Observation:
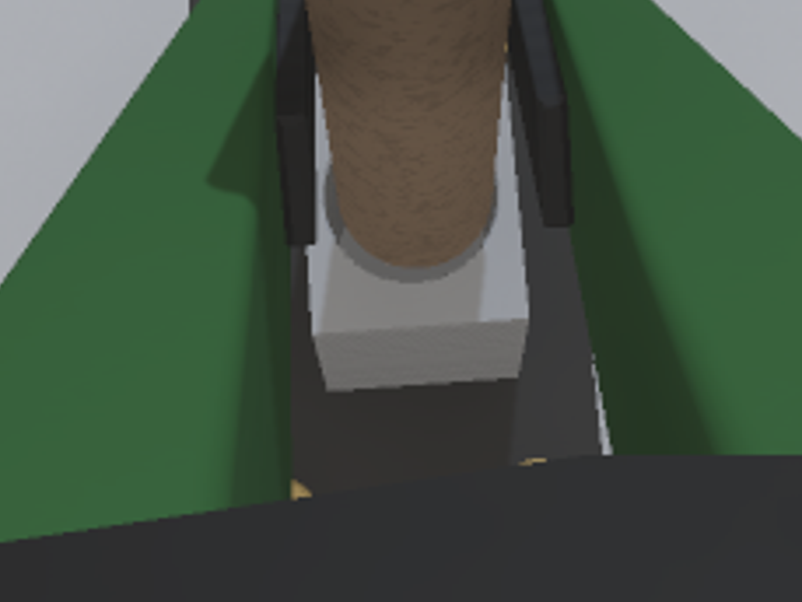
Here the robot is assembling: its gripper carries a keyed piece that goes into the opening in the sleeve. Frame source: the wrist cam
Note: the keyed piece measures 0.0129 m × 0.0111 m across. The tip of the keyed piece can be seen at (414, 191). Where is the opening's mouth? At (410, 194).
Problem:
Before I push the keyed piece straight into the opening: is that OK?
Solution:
Yes. It's lined up and straight, so push it straight in.
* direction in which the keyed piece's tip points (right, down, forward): [0.04, 0.37, 0.93]
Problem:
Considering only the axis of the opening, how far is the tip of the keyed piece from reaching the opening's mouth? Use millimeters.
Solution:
Hard to tell from nearly end-on: about 0 to 10 mm. A side view would settle it.
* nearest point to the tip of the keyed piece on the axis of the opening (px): (409, 184)
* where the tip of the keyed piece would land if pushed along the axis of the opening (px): (415, 201)
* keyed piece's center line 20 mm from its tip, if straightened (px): (412, 120)
